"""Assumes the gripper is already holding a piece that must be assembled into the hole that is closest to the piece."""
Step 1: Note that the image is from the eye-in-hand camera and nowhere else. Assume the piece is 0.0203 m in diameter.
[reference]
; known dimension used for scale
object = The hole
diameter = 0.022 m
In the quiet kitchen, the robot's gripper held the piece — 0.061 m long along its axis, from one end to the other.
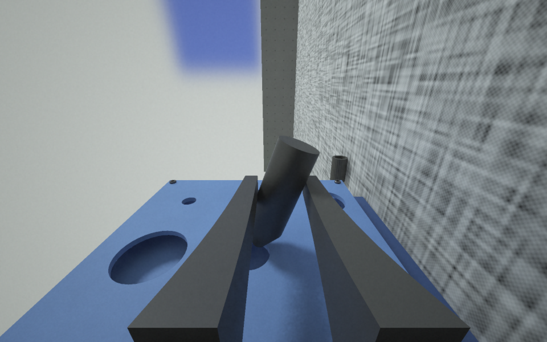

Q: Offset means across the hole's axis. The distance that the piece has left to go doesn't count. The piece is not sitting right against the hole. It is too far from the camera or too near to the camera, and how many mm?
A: Too far from the camera, by 5.2 mm.
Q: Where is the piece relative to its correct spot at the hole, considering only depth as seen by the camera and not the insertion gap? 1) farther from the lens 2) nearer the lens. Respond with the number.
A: 1
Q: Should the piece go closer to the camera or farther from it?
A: Closer
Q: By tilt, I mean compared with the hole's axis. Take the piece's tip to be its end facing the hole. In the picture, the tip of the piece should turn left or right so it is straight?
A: right
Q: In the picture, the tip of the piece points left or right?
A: left
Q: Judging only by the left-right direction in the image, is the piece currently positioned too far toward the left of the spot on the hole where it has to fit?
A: No
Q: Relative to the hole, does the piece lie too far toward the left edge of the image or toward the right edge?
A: It lies too far toward the right edge.
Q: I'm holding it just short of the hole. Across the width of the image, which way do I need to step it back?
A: To the left.
